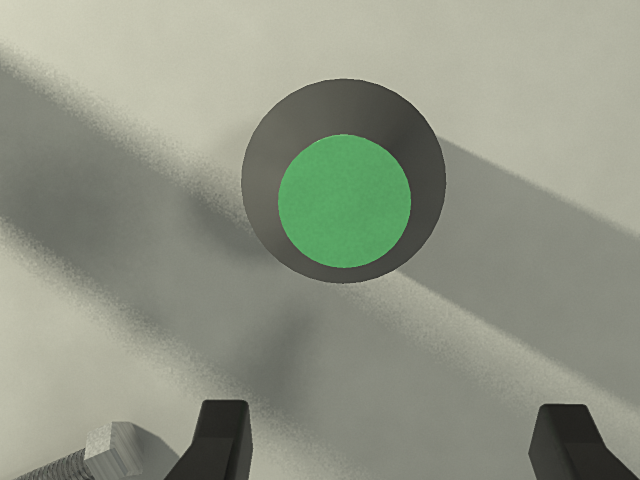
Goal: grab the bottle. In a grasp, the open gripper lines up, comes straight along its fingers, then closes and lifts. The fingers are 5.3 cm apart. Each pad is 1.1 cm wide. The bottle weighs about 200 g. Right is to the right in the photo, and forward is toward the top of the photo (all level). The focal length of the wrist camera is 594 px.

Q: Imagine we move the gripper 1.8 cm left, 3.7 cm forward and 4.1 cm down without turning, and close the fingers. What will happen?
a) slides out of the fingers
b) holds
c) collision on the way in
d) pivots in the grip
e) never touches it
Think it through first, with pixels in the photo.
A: Open fingertips: [200, 202] and [415, 203]
Their height above the table: 11.6 cm
Way in: clear.
The fingers overlap it by 2.3 cm from their tips.
Width at the pads: 2.8 cm
Once gripped, the pads press on it about 5° from head-on.
Weight: about 200 g
Center of mass: [342, 173]
The pads can hold that.
Answer: b

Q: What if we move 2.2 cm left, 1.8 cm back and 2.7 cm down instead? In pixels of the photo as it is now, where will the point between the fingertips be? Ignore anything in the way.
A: [286, 437]

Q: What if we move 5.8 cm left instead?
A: [88, 422]

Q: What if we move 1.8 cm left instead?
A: [297, 425]

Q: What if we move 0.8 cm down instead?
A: [387, 407]

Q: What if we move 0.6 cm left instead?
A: [358, 426]

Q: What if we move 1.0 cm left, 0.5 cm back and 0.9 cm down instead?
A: [337, 428]

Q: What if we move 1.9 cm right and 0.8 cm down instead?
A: [481, 408]

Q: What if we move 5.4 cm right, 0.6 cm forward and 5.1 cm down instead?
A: [578, 314]
